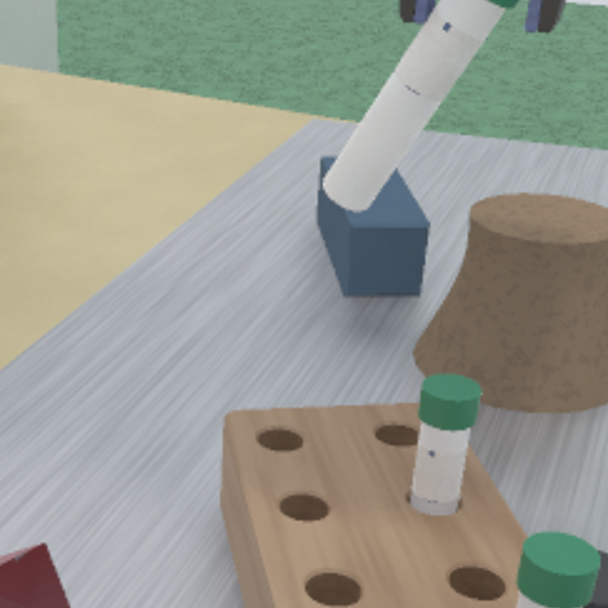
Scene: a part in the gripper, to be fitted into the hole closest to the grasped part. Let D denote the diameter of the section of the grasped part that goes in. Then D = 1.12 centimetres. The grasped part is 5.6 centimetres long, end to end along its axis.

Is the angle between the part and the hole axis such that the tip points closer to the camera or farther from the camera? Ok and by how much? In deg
farther, 8°

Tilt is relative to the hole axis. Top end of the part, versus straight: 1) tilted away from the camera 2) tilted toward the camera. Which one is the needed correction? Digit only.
1

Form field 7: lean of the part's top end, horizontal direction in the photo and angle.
Right, 27°

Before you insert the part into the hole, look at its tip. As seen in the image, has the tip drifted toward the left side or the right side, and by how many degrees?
The left side, 27 degrees

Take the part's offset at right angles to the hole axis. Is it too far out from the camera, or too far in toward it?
Too far out from the camera, 2.4 mm.

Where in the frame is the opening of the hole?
(304, 505)

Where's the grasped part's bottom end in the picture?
(344, 196)

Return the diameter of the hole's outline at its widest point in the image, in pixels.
50 px

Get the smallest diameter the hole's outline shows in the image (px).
28 px

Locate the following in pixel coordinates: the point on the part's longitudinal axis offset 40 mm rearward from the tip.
(456, 29)

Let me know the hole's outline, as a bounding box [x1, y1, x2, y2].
[279, 491, 329, 519]

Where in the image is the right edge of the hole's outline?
(329, 507)

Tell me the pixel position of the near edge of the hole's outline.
(303, 519)

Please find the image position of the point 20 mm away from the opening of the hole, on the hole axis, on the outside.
(310, 435)

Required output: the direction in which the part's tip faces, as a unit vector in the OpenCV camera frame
[-0.39, 0.67, 0.63]

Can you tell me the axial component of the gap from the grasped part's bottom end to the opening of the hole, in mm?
78.0 mm

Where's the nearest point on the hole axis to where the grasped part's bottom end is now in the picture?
(330, 199)

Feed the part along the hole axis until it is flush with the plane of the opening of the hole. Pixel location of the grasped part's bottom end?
(316, 500)
